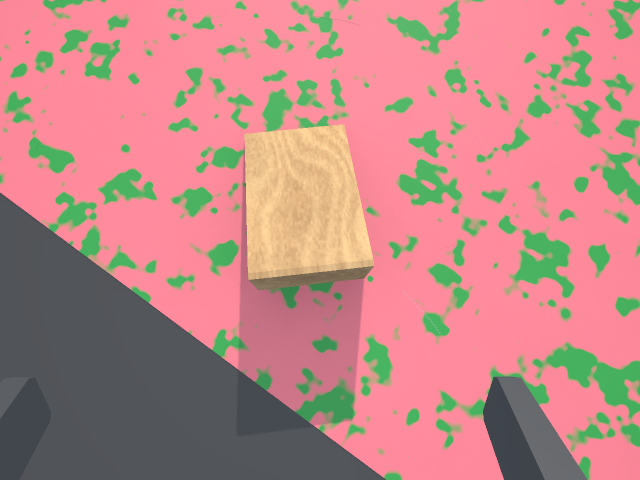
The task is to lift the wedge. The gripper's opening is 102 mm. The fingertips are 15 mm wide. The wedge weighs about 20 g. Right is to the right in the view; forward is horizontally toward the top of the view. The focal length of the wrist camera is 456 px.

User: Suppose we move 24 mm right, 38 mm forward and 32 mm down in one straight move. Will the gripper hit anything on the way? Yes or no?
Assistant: No
